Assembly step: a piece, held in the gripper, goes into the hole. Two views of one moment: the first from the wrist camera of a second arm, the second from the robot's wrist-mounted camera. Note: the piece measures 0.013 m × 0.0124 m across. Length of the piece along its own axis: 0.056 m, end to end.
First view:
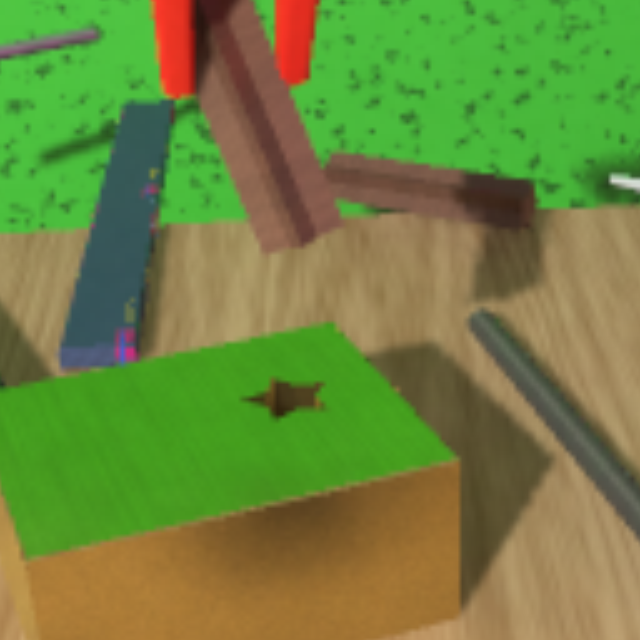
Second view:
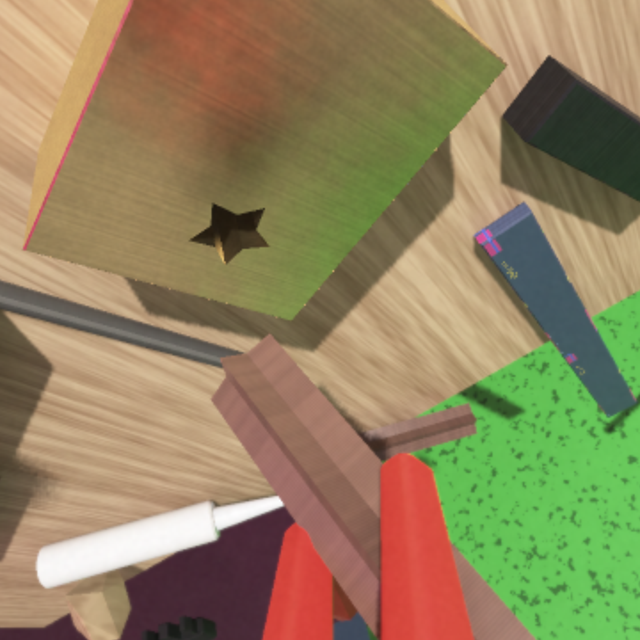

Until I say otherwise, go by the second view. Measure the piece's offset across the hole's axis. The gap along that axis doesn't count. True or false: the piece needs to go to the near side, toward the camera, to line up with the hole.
True
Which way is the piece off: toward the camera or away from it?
Away from the camera, 4.4 mm.
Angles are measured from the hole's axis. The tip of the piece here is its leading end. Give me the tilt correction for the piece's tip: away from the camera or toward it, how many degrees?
Toward the camera, 3°
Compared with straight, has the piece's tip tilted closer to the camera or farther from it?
Farther from the camera.
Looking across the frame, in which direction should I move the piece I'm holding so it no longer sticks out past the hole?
To the right.
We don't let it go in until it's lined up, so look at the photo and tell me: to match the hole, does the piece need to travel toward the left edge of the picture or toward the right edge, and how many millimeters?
Toward the right edge, 1.7 mm
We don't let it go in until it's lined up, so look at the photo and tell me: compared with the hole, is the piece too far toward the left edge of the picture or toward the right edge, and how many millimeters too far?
Toward the left edge, 1.7 mm
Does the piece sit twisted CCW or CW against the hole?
It sits twisted 15° CCW.
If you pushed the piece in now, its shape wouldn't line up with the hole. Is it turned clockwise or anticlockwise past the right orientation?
It's turned anticlockwise past it.
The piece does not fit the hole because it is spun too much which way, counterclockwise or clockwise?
counterclockwise
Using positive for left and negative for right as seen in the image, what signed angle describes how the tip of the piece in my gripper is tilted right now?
22°
